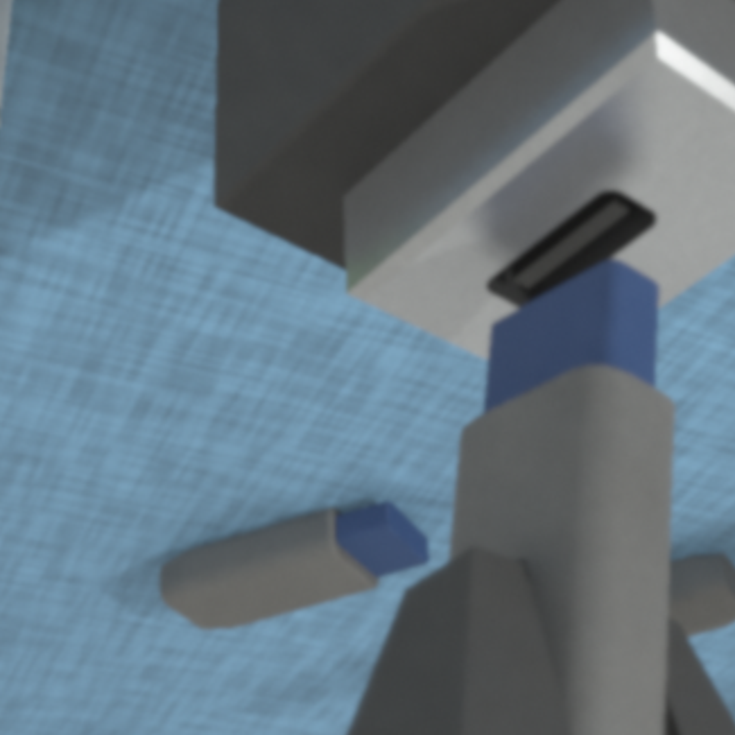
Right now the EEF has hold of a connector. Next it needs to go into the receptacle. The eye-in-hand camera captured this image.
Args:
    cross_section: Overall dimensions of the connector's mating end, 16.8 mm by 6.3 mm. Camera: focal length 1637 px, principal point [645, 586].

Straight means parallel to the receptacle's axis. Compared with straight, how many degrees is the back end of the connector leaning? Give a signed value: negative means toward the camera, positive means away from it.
+5°

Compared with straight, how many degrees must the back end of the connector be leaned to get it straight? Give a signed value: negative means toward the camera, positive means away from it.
-5°

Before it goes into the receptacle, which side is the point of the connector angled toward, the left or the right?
It's angled toward the right.

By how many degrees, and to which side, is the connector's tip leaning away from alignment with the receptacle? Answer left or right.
8 degrees, right
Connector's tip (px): [573, 305]
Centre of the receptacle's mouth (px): [570, 253]
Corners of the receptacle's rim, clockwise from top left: [478, 287], [609, 184], [665, 218], [534, 315]
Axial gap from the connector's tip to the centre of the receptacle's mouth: 6.0 mm
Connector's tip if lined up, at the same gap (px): [576, 306]
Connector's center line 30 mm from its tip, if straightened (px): [605, 603]
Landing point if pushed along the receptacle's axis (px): [567, 252]
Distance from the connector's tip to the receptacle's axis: 0.3 mm
